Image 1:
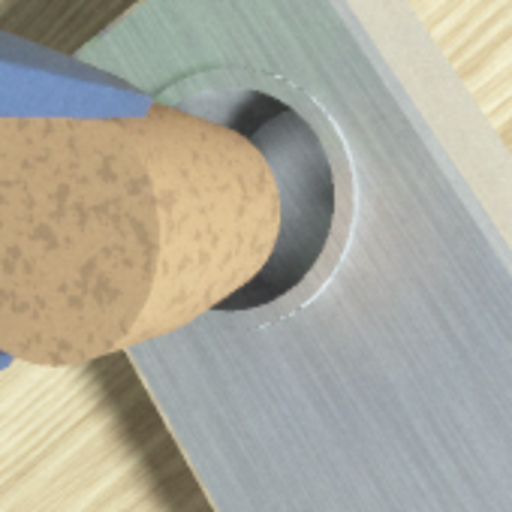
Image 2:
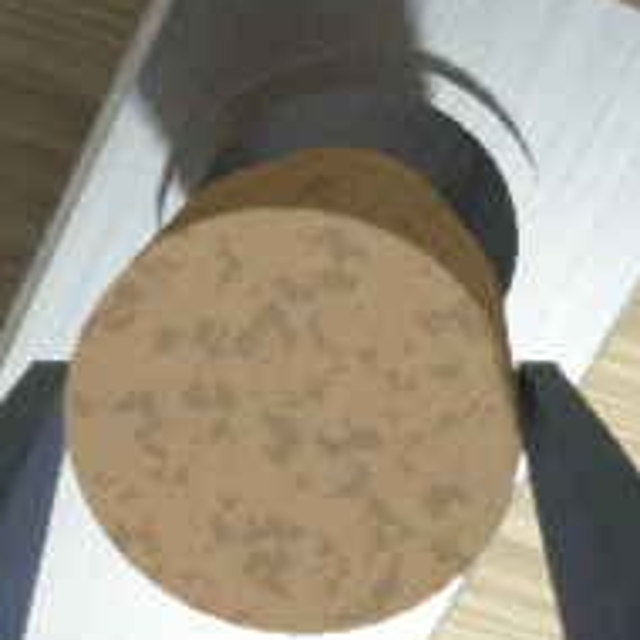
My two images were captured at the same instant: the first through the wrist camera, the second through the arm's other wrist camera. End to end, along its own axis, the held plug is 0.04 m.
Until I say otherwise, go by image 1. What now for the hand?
Tilt the held plug's rear end 4° up in the image and 6° towards the camera, pivoting on its leading end. Move the held plug 1.5 mm up in the image and 0.8 mm towards the camera. Then push it straight in.
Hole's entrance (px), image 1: (225, 199)
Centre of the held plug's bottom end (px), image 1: (202, 209)
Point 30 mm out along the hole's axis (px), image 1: (136, 197)
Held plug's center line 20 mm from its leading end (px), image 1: (128, 218)
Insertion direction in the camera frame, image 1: [0.56, -0.02, 0.83]
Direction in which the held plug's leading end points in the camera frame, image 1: [0.65, -0.09, 0.76]
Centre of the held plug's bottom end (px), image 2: (338, 270)
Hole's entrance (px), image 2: (353, 247)
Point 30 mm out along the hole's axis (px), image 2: (365, 369)
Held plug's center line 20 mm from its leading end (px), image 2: (316, 340)
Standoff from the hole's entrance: 6.5 mm
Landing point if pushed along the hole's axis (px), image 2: (336, 247)
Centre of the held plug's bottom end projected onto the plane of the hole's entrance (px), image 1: (220, 209)
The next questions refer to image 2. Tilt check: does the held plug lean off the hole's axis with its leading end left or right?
Right
